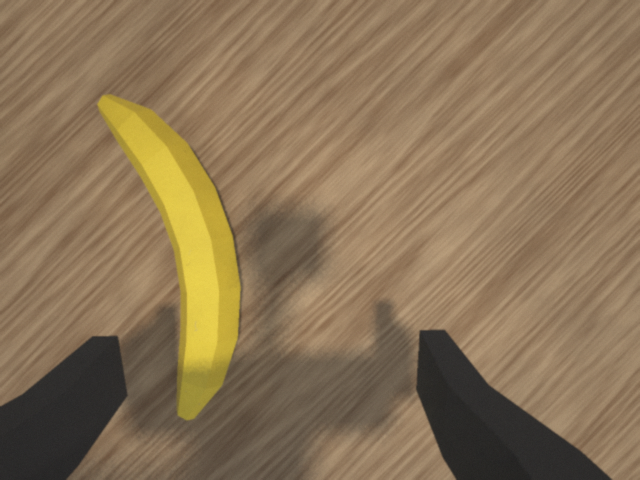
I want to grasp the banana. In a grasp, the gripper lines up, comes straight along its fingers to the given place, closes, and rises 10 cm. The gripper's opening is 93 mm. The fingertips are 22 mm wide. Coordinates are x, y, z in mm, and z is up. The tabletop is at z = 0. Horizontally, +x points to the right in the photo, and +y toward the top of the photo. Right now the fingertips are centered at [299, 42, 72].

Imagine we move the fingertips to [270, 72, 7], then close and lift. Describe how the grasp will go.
It's held firmly, and lifts cleanly.
